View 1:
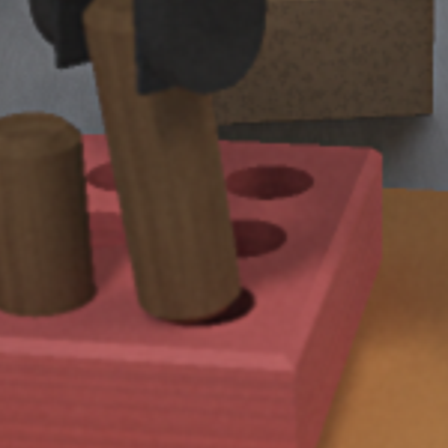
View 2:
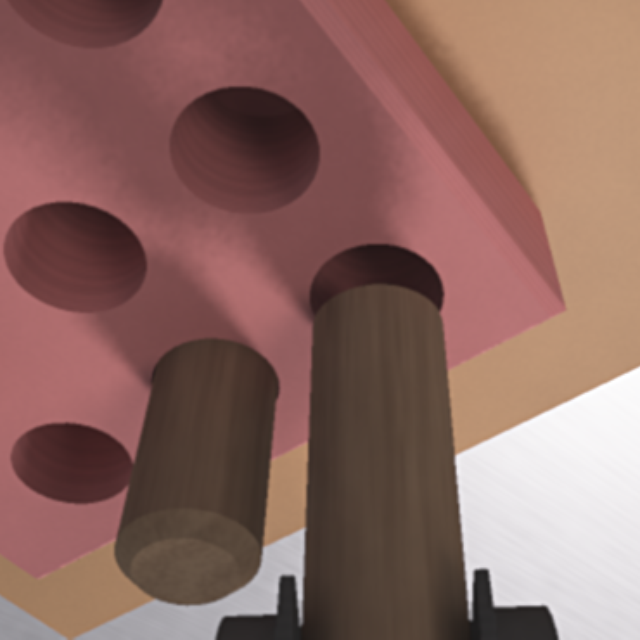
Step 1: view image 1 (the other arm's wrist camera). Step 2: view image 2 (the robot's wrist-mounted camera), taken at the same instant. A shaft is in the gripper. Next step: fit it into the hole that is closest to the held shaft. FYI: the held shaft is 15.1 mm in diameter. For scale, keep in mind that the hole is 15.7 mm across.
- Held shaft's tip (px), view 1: [191, 303]
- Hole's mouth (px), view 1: [202, 303]
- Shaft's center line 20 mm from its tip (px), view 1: [170, 182]
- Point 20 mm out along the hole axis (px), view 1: [195, 177]
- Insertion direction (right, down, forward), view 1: [-0.01, 0.90, 0.44]
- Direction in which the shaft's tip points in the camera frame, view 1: [0.08, 0.84, 0.53]
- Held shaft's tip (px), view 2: [377, 316]
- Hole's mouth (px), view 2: [376, 297]
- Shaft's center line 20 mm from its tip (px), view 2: [381, 464]
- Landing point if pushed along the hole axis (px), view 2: [377, 312]
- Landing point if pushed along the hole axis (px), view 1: [192, 308]

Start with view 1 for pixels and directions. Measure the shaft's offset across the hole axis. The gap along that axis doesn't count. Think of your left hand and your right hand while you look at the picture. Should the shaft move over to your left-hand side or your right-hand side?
It should move over to the right-hand side.

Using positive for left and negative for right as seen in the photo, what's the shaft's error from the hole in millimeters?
+1.6 mm

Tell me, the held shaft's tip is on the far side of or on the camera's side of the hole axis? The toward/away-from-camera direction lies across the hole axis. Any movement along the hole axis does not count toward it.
Camera's side

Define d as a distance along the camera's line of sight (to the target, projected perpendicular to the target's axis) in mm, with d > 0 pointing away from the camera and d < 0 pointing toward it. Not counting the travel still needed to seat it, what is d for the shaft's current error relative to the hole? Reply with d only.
-1.5

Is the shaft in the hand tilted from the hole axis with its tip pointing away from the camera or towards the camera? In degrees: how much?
5 degrees away

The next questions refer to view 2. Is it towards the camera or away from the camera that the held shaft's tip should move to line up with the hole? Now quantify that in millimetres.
2.2 mm towards

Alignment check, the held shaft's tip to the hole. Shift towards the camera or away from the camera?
Towards
